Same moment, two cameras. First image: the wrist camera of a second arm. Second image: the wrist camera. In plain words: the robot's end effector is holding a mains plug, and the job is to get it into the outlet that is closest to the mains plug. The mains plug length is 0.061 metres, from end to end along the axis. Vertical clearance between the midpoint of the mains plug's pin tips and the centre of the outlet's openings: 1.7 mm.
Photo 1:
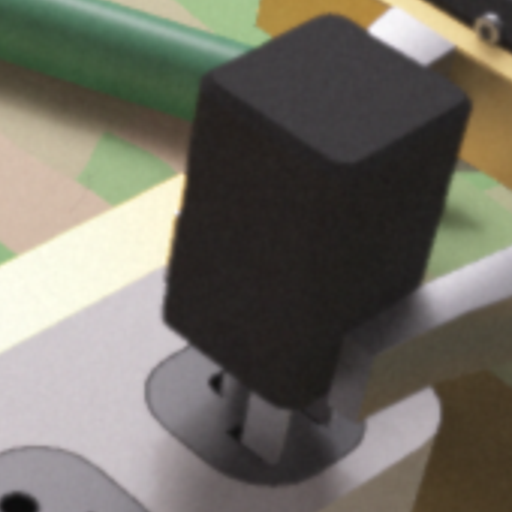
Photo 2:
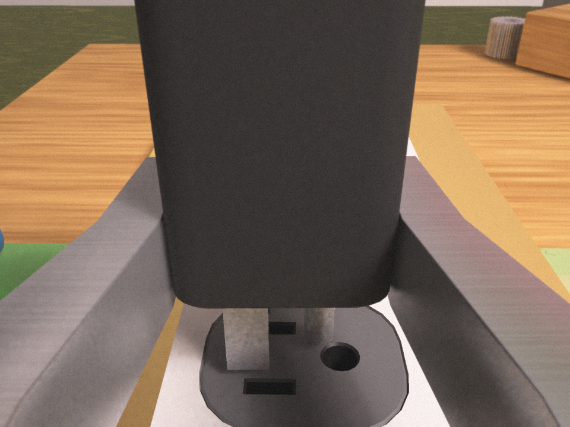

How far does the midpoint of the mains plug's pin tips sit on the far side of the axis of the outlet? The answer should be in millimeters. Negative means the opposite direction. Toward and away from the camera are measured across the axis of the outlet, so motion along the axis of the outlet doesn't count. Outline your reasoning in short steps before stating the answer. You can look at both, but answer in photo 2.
Photo 2: lower end at (282, 338), outlet at (303, 355)
Photo 1: lower end at (263, 416), outlet at (255, 405)
Let g be the gap along the axis, d the offset away from photo 2's camera, and s the offset to the right in photo 2
s ≈ -3.5 mm
In photo 2 it looks 2.7 mm out along the axis: 0.7 g + 0.71 d + 0.02 s = 2.7
In photo 1 it looks -1.3 mm out along the axis: 0.73 g - 0.55 d + 0.4 s = -1.3
Solving: g = 1.8 mm, d = 2.2 mm
So: +2.2

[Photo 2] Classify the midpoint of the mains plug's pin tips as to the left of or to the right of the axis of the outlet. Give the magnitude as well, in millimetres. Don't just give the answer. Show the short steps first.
Lower end at (282, 338), outlet at (303, 355)
Gap along the axis ≈ 1.7 mm
Pushed straight in, it lands at (282, 345)
Its miss has a component of 21.3 px to the left
Scale that way ≈ 6.17 px/mm
Offset = 21.3 / 6.17 = 3.5 mm
So: Left, 3.5 mm
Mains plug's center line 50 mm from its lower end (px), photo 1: (323, 151)
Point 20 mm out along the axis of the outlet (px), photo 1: (277, 308)
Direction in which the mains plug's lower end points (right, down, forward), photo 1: [-0.07, 0.68, 0.73]
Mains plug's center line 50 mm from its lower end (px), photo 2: (280, 16)
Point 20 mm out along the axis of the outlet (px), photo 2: (305, 253)
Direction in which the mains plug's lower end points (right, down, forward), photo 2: [0.00, 0.86, 0.51]
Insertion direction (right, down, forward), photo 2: [0.00, 0.86, 0.51]
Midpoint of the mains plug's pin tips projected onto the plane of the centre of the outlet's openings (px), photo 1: (261, 424)

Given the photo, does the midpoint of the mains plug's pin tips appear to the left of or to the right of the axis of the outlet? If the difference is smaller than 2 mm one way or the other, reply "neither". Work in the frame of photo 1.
neither

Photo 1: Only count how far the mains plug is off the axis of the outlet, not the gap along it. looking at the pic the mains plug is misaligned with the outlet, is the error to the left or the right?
to the right
